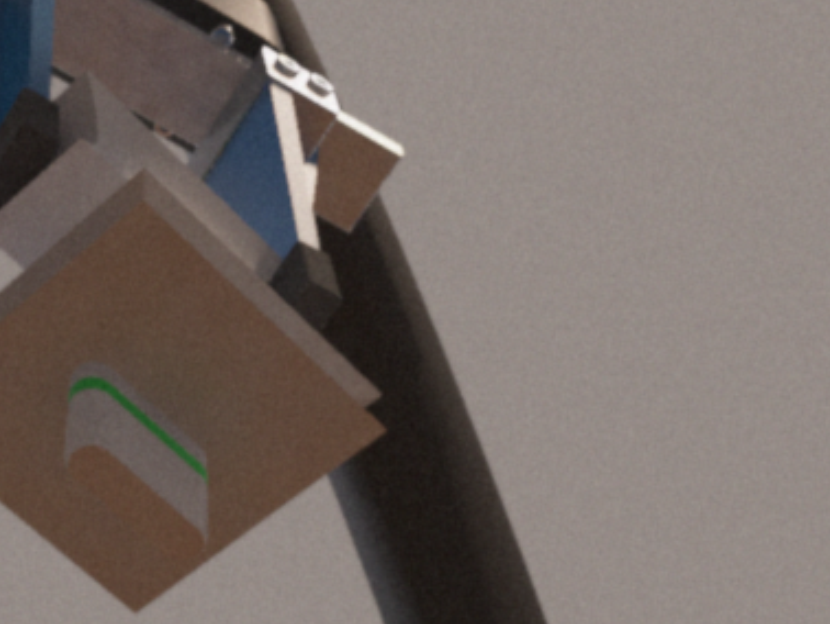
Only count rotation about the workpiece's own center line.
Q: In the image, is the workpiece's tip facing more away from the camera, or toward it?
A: toward

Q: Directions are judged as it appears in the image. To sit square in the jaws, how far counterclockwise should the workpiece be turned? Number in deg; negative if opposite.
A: 15

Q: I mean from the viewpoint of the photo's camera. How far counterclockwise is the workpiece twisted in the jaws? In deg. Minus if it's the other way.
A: -15
